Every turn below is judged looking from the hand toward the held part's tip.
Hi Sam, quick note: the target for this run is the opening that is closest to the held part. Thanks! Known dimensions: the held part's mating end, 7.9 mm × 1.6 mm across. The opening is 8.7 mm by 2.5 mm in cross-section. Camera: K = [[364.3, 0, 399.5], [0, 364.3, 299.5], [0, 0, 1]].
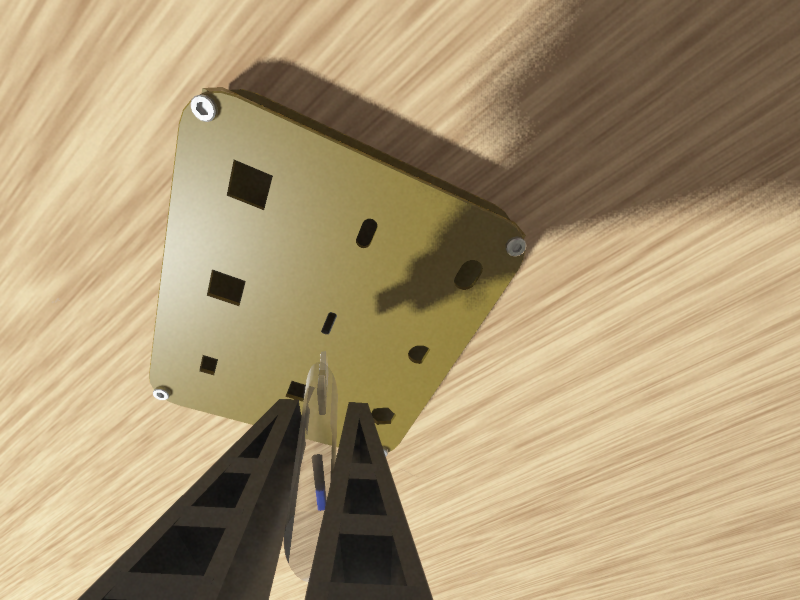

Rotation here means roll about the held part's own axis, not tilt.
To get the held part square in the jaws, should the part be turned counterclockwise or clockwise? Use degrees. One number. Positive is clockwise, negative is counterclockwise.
0
